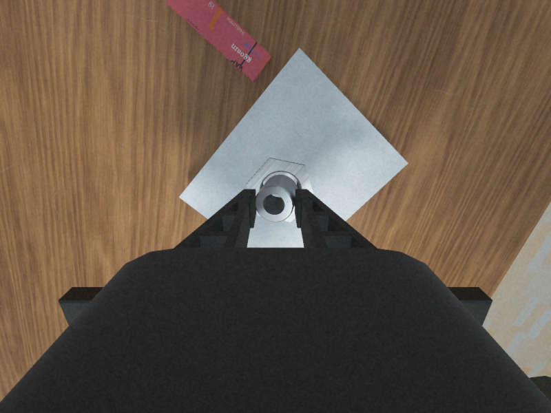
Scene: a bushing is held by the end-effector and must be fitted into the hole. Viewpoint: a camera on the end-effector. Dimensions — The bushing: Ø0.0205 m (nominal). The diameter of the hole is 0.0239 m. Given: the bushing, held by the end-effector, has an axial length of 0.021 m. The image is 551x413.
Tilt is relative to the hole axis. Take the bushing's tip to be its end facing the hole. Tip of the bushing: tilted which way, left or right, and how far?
11° to the right
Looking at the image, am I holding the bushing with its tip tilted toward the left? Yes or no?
No
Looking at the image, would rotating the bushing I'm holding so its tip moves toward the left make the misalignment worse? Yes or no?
No
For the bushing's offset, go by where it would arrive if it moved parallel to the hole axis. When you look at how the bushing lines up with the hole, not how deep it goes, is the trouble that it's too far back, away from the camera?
No
